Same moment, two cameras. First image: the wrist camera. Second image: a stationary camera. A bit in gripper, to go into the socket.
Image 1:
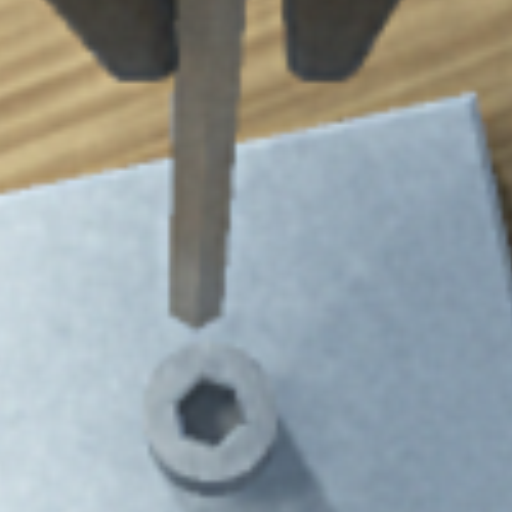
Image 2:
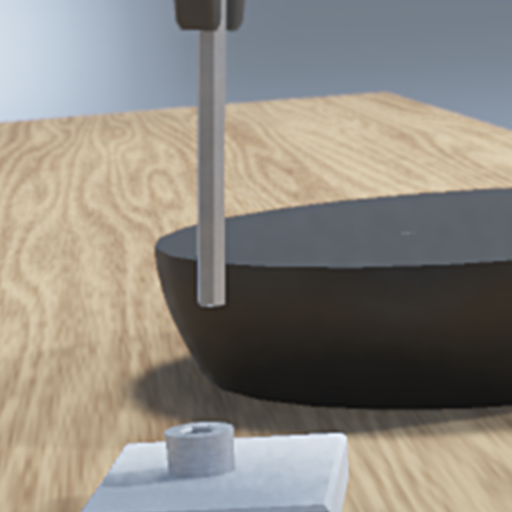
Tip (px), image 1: [195, 301]
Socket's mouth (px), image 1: [209, 411]
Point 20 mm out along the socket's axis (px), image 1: [201, 331]
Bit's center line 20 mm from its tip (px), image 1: [202, 156]
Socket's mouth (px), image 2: [198, 429]
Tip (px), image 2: [210, 303]
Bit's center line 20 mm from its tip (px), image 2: [211, 140]
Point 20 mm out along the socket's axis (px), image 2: [186, 270]
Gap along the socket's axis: 0.0157 m
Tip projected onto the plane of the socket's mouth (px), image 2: [220, 429]
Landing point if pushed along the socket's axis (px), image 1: [202, 366]
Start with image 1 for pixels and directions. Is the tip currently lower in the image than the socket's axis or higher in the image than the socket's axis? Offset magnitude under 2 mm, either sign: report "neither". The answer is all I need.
Higher
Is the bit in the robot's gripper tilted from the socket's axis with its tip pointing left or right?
Left
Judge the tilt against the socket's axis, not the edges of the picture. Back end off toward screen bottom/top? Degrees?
Toward screen top, 5°
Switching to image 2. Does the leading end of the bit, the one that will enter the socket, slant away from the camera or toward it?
away
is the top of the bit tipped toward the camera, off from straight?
yes
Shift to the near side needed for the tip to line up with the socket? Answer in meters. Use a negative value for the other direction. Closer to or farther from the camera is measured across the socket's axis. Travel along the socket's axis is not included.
-0.0005
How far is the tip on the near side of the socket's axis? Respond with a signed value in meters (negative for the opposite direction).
0.0005
